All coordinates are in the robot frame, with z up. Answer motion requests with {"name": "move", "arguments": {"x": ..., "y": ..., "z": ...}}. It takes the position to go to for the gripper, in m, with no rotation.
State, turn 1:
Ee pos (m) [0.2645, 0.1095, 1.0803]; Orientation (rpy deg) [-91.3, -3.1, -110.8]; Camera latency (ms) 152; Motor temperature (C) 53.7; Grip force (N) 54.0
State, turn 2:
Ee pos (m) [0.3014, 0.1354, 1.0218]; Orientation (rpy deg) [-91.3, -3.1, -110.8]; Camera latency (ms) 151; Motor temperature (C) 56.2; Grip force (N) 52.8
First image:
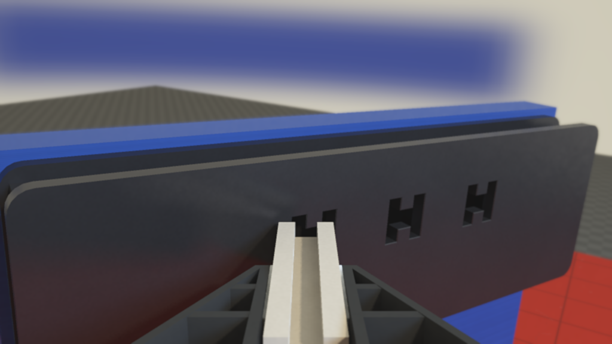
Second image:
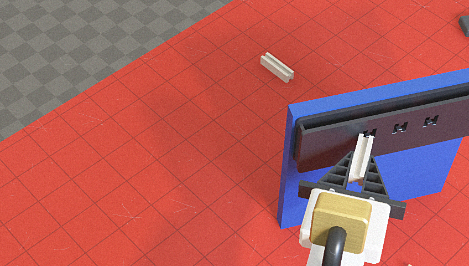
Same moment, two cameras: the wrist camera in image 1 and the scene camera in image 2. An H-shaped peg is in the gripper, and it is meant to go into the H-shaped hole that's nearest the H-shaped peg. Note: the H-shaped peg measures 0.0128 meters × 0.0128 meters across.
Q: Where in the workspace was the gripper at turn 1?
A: [0.2645, 0.1095, 1.0803]
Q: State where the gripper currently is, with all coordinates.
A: [0.3014, 0.1354, 1.0218]
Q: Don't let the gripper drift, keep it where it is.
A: {"name": "move", "arguments": {"x": 0.3014, "y": 0.1354, "z": 1.0218}}
